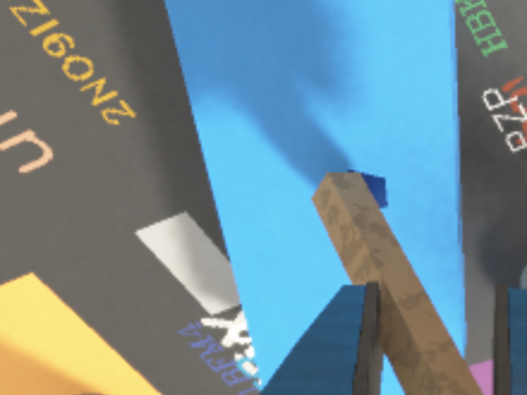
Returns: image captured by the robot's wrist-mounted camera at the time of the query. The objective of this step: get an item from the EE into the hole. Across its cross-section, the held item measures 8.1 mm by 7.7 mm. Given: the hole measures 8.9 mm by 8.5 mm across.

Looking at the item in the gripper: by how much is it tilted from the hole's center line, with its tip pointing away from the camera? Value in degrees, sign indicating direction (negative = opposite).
6

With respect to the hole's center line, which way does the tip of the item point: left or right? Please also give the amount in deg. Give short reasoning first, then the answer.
Tip at [338, 191]
30 mm back along its center line: [409, 328]
If it were straight, that would be at [311, 344]
The difference has a component of 94.1 px right
At about 8.09 px/mm, that's 94.1 / 8.09 = 11.6 mm
Its tail end leans asin(11.6 / 30) = 23° that way, so its tip points left
Answer: 23° left

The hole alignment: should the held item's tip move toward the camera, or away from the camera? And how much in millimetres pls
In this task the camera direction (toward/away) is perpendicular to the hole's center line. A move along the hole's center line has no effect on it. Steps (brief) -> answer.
Tip at [338, 191], hole at [361, 192]
Gap along the axis ≈ 2.7 mm
Pushed straight in, it lands at [340, 180]
Its miss has a component of 8.8 px toward the camera
Scale that way ≈ 5.21 px/mm
Offset = 8.8 / 5.21 = 1.7 mm
Answer: 1.7 mm away

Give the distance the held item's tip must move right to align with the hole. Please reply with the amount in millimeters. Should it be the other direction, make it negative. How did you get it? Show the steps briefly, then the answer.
Tip at [338, 191], hole at [361, 192]
Gap along the axis ≈ 2.7 mm
Pushed straight in, it lands at [340, 180]
Its miss has a component of 22.4 px left
Scale that way ≈ 6.74 px/mm
Offset = 22.4 / 6.74 = 3.3 mm
Answer: 3.3
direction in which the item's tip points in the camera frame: [-0.37, -0.60, 0.71]
